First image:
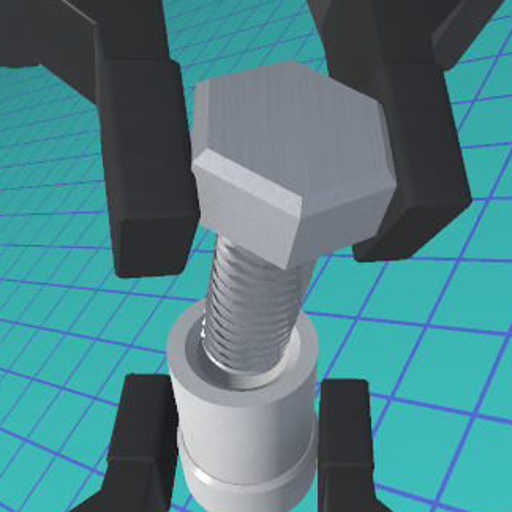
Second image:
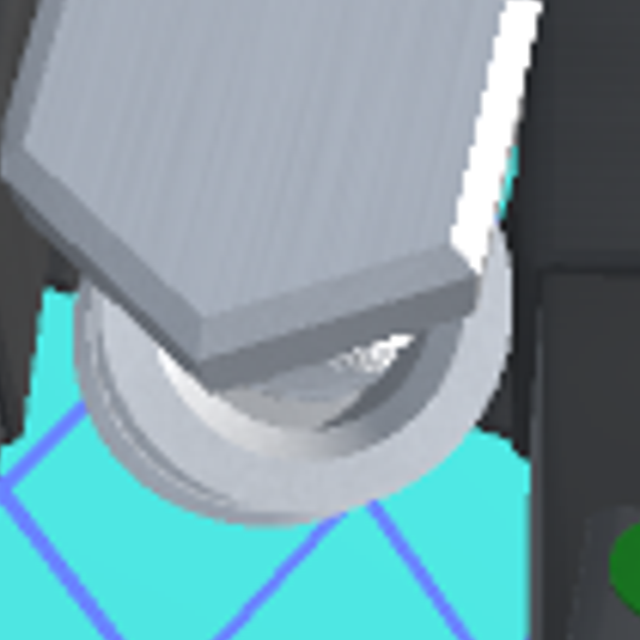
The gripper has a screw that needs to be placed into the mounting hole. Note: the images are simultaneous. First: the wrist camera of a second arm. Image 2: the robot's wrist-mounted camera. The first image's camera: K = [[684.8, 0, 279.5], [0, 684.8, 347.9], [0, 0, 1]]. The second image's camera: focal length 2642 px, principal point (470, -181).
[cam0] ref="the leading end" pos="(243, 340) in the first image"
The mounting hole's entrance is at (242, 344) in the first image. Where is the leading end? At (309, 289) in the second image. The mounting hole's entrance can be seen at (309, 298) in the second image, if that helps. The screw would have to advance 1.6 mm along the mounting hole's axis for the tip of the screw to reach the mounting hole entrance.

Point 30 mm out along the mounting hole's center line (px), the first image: (234, 219)
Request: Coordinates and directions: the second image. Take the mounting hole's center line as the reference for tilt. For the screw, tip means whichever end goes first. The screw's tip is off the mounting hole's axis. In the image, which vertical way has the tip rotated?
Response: Down
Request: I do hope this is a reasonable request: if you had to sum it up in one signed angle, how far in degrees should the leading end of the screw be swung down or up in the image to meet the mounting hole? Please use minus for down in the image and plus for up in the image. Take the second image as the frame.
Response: +9°
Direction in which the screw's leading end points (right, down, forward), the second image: [-0.01, 0.38, 0.92]
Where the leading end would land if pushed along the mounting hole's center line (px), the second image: (306, 290)
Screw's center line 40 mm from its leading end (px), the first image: (282, 180)
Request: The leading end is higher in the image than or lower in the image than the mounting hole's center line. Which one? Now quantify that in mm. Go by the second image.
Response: Higher, 1 mm
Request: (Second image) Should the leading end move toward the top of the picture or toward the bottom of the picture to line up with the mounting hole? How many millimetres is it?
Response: Down, 1 mm
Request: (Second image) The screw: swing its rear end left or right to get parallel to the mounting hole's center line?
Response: Right
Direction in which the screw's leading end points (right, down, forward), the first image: [-0.17, 0.53, 0.83]
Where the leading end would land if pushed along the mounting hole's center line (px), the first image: (244, 346)
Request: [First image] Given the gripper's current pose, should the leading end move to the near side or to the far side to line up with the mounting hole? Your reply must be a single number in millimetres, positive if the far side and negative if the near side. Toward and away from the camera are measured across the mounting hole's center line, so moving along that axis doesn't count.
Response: 1
